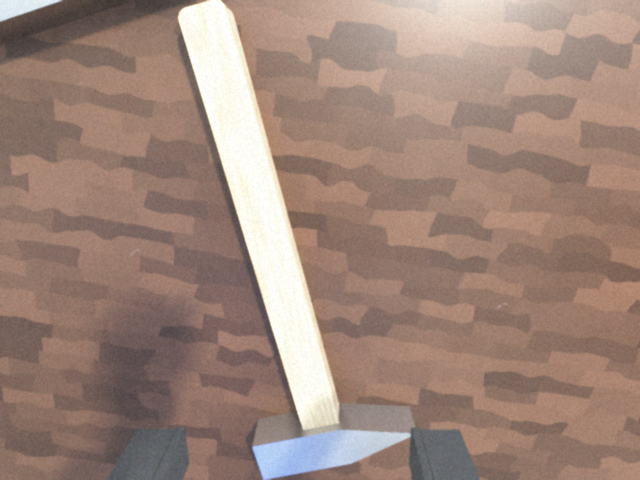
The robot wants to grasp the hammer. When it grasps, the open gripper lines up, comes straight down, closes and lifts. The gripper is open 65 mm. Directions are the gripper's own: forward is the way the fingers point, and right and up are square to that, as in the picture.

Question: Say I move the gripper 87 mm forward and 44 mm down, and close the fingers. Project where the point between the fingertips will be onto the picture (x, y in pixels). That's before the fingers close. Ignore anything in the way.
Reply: [311, 393]

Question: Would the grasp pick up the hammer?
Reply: Yes.

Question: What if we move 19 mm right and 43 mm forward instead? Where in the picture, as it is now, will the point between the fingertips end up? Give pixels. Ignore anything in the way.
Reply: [354, 363]

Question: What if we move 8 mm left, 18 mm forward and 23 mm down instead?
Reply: [279, 462]

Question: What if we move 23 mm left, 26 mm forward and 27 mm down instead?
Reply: [243, 454]

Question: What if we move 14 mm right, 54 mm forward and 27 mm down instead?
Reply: [341, 405]

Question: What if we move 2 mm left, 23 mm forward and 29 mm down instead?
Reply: [297, 467]

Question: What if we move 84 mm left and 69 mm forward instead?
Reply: [119, 332]
